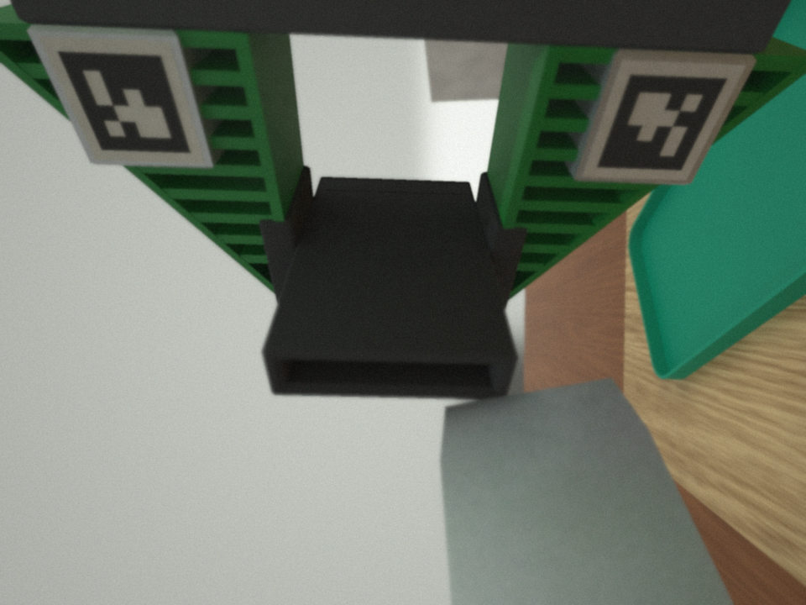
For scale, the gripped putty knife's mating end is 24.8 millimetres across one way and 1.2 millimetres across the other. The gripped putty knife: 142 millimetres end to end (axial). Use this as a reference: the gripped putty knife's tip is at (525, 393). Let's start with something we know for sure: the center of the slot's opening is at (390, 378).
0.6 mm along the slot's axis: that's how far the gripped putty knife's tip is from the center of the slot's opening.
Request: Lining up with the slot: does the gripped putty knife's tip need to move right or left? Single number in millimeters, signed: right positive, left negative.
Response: -17.7
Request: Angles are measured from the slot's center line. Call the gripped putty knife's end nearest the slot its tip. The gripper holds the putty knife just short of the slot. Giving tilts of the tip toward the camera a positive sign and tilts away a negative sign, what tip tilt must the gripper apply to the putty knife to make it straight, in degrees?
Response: -2°
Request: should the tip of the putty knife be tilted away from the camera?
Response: yes
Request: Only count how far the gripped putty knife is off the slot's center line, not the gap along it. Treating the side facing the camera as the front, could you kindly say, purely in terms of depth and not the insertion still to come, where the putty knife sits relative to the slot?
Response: Behind it
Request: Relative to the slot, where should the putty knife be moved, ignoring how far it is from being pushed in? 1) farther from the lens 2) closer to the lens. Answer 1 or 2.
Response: 2
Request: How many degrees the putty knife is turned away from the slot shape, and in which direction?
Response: 18° counterclockwise
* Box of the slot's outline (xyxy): [279, 363, 499, 391]
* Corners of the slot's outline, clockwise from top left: (279, 363), (499, 368), (493, 391), (285, 387)
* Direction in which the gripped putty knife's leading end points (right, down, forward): [-0.01, -0.67, 0.74]
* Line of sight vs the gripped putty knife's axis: 55 deg
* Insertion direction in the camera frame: [0.00, -0.64, 0.77]
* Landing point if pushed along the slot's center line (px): (524, 390)
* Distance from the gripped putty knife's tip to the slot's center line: 18.5 mm
